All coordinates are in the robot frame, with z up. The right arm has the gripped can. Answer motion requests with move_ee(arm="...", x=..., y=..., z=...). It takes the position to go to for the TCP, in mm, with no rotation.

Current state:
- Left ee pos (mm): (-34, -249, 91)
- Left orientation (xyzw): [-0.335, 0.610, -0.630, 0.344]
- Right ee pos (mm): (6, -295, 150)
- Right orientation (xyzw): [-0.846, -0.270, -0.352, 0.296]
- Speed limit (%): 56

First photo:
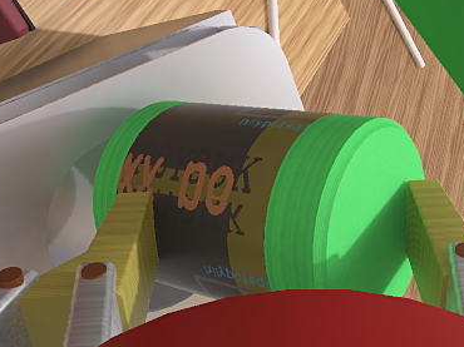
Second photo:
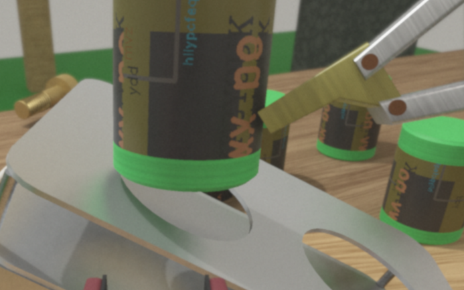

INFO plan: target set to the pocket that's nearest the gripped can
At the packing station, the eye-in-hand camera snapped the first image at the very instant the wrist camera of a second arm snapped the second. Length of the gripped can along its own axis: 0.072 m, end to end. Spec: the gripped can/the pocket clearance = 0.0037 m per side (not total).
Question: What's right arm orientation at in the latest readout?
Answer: [-0.846, -0.270, -0.352, 0.296]
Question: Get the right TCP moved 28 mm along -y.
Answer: move_ee(arm="right", x=6, y=-323, z=150)
